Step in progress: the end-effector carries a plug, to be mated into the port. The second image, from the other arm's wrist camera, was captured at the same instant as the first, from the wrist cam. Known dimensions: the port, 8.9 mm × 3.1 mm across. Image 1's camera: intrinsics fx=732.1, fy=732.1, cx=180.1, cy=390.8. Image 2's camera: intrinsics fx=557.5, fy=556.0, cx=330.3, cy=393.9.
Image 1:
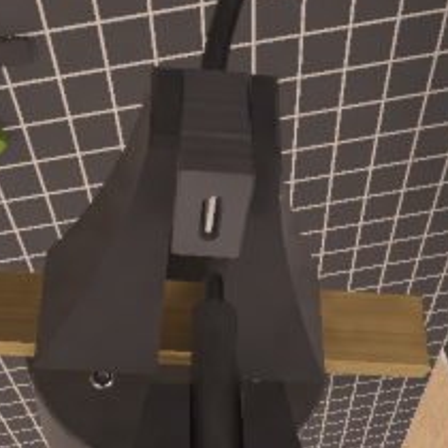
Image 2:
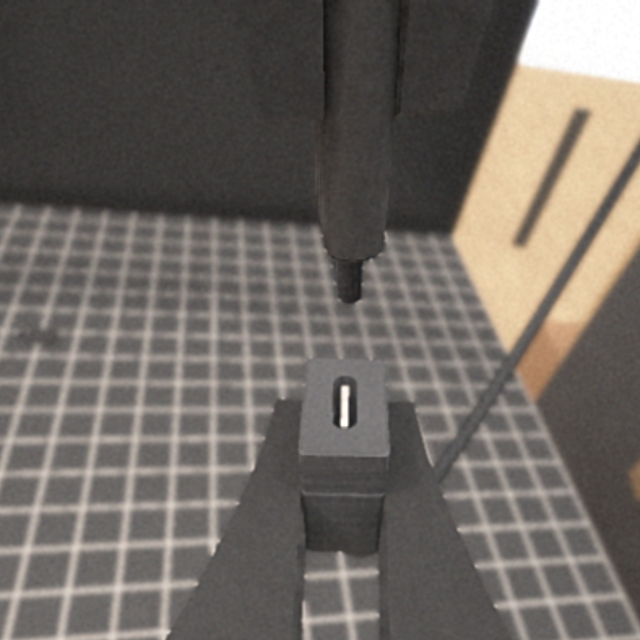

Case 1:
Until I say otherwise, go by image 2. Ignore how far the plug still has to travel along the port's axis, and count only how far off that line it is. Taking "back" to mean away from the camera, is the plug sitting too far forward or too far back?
too far back

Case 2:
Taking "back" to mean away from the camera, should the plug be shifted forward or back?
forward

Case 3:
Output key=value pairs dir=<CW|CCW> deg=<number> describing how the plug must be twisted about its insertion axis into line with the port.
dir=CW deg=7
